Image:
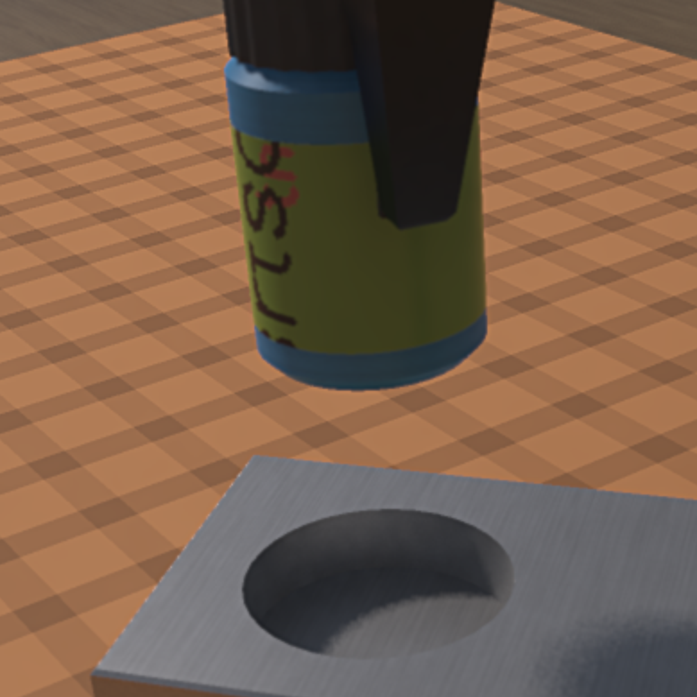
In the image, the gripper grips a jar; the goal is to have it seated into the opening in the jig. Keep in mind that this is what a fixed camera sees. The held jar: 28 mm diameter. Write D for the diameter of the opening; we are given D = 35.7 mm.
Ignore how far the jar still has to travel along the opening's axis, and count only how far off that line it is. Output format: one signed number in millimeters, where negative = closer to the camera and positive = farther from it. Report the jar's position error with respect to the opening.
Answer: 2.2
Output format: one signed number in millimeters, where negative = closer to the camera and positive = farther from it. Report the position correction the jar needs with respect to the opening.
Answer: -2.2
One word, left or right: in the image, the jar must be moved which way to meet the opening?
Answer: left
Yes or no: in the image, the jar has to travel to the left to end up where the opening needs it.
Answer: Yes
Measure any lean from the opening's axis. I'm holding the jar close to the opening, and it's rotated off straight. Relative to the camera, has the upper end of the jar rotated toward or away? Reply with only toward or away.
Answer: away
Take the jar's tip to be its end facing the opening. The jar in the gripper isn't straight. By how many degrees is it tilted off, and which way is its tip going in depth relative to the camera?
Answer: 2°, tip toward the camera
